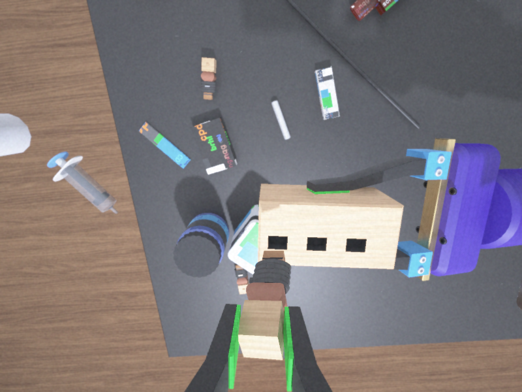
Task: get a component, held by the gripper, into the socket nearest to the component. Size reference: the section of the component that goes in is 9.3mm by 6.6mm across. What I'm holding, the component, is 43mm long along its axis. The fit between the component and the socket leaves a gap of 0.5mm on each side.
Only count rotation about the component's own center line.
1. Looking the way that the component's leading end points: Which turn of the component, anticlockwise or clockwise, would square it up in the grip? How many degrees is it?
10° clockwise
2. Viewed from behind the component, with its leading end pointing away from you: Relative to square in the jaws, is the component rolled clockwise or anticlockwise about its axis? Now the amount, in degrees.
10° anticlockwise
